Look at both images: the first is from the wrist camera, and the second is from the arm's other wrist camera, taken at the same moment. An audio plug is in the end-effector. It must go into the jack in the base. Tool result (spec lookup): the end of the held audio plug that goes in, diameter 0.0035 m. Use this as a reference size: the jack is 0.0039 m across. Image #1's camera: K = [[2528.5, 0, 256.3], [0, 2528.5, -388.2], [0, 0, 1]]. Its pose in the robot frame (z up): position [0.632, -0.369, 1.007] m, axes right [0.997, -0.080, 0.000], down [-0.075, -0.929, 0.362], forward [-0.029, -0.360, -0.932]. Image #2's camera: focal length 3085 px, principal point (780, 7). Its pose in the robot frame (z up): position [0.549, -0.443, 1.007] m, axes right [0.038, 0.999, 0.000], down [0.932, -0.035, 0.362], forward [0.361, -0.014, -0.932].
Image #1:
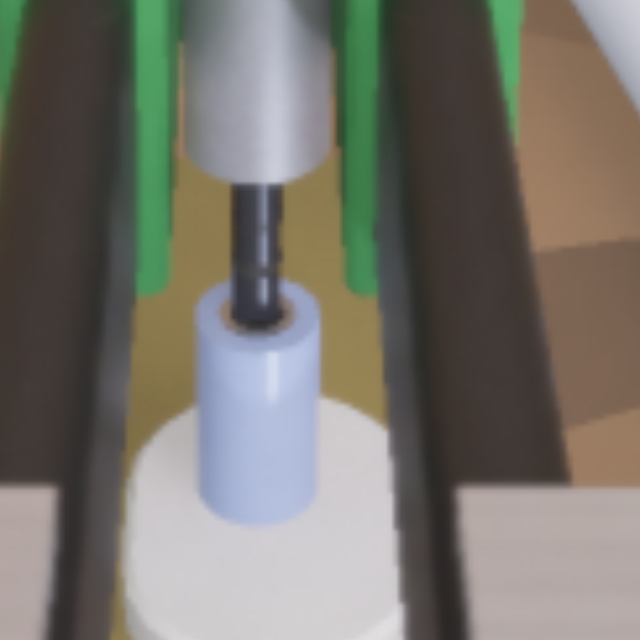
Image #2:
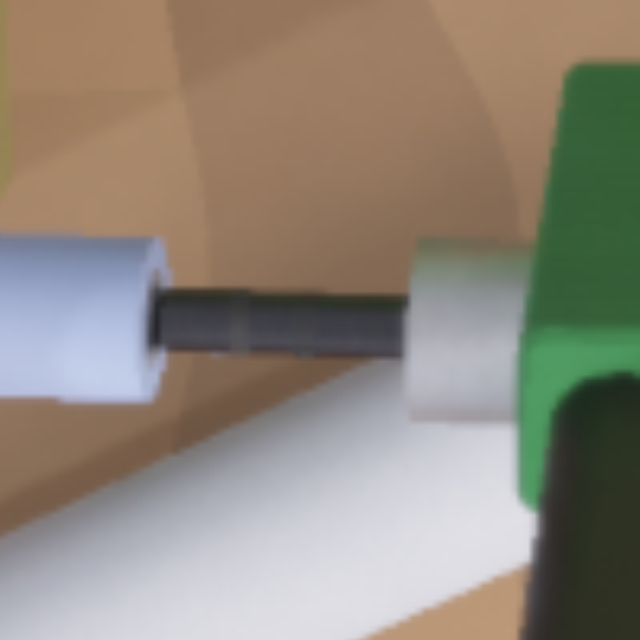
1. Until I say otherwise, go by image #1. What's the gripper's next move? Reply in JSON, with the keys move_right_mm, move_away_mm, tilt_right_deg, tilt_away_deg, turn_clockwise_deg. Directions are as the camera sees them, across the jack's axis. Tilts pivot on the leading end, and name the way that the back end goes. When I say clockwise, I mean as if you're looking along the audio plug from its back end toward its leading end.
{"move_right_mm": 0.0, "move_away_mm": 0.0, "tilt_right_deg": 0, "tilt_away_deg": 0, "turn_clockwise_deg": 0}
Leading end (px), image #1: (256, 312)
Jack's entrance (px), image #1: (257, 313)
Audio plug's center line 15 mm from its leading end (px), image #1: (256, 130)
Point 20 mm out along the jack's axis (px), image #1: (257, 69)
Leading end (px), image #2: (156, 318)
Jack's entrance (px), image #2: (153, 319)
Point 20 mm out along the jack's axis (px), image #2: (524, 333)
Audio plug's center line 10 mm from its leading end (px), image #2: (342, 325)
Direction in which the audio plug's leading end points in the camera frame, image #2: [-1.00, -0.04, -0.02]
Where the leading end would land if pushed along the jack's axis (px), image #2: (153, 318)
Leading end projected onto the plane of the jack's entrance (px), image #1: (256, 313)
